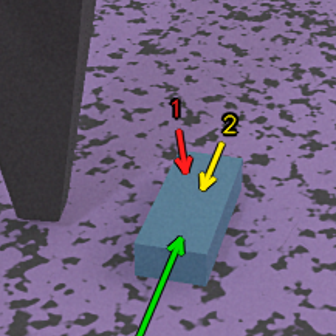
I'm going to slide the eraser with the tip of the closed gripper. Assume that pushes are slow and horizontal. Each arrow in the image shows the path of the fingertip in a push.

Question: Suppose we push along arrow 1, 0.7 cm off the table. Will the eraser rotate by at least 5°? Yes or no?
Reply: No
